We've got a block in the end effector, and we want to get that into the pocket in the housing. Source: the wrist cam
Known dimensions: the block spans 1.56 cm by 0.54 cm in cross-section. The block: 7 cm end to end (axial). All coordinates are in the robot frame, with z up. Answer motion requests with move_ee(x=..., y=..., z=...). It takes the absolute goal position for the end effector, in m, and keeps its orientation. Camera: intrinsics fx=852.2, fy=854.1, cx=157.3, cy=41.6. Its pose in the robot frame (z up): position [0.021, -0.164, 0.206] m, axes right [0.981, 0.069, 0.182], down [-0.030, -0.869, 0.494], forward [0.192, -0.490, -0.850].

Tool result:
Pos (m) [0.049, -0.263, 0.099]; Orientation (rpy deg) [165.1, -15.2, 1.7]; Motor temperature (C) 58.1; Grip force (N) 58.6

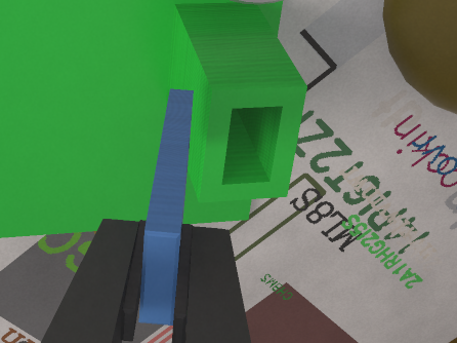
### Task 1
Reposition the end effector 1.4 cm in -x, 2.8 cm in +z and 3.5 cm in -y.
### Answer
move_ee(x=0.035, y=-0.298, z=0.127)
